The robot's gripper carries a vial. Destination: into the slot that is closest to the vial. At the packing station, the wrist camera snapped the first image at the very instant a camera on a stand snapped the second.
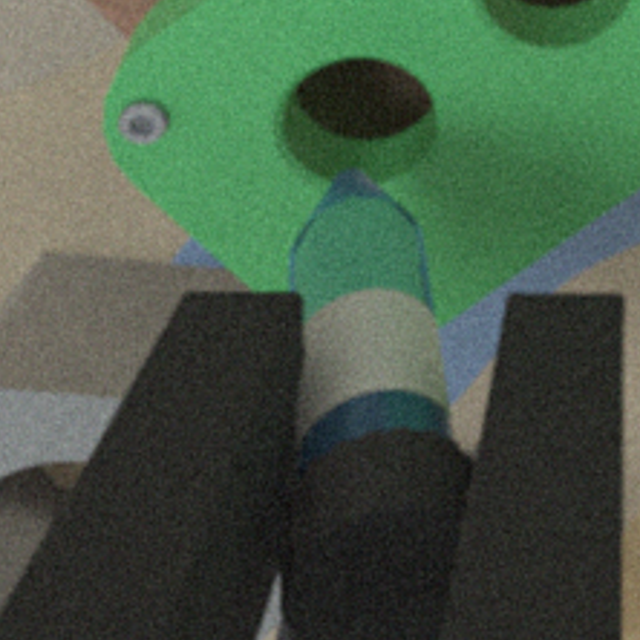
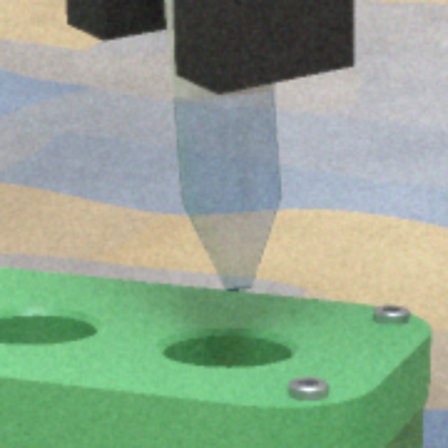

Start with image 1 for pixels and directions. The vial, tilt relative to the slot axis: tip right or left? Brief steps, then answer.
Tip at [350, 181]
30 mm back along its center line: [375, 447]
If it were straight, that would be at [302, 457]
The difference has a component of 71.0 px right
At about 14.83 px/mm, that's 71.0 / 14.83 = 4.8 mm
Its back end leans asin(4.8 / 30) = 9° that way, so its tip points left
Answer: Left

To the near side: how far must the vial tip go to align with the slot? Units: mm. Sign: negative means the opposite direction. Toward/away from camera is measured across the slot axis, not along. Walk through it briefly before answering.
Image 1: tip at [350, 181], slot at [359, 127]
Image 2: tip at [238, 289], slot at [227, 347]
Let g be the gap along the axis, d the offset away from image 1's camera, and s the offset to the right in image 1
s ≈ 0.0 mm
In image 1 it looks 4.5 mm out along the axis: 0.58 g + 0.81 d = 4.5
In image 2 it looks 6.1 mm out along the axis: 0.96 g + 0.1 d + 0.26 s = 6.1
Solving: g = 6.2 mm, d = 1.1 mm
Answer: +1.1

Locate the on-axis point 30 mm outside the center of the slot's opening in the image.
[316, 377]

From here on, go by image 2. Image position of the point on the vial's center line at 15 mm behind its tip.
[227, 145]

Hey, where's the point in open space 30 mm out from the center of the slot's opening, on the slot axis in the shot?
[230, 62]

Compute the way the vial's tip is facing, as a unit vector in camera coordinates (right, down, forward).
[0.07, 0.99, 0.12]

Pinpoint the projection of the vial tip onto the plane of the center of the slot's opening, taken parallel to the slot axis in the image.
[238, 346]

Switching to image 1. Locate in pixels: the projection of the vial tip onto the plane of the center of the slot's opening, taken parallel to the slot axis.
[357, 138]

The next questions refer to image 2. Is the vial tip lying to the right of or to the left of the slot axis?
Right

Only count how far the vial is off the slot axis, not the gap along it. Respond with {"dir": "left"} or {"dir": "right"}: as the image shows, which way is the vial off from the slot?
{"dir": "right"}

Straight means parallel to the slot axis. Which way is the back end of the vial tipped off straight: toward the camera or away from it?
The back end is tipped away from the camera.

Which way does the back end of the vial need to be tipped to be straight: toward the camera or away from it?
The back end needs to be tipped toward the camera.
